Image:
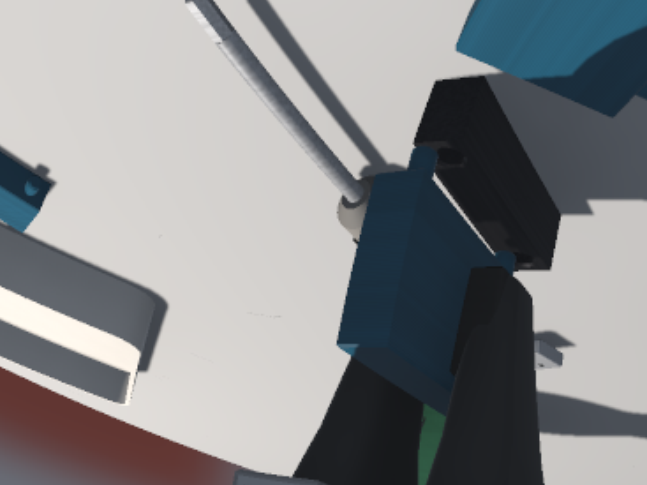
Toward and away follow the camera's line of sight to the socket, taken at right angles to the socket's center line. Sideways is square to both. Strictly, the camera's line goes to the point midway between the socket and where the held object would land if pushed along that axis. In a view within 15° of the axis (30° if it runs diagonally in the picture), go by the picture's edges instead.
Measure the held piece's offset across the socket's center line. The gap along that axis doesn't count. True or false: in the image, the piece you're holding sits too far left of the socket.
True

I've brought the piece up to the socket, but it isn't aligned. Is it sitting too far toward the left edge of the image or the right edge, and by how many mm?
The left edge, 3.8 mm

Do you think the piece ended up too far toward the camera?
Yes

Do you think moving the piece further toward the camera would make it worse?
Yes

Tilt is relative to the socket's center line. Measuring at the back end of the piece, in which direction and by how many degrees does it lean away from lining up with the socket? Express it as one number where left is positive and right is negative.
-3°

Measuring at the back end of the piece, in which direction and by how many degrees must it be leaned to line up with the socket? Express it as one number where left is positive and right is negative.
+3°
